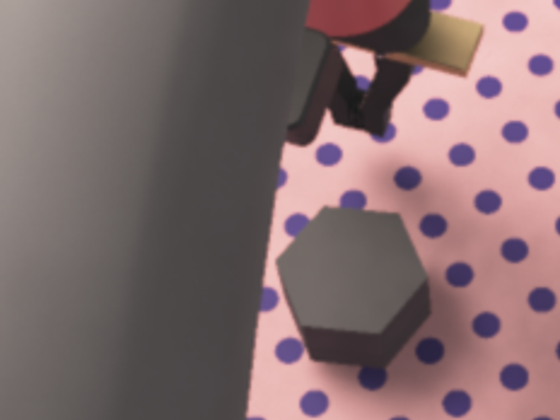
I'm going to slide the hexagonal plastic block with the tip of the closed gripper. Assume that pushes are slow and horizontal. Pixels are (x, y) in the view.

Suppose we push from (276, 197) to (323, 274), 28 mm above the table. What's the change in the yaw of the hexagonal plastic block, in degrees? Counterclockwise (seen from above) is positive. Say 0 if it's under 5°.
19
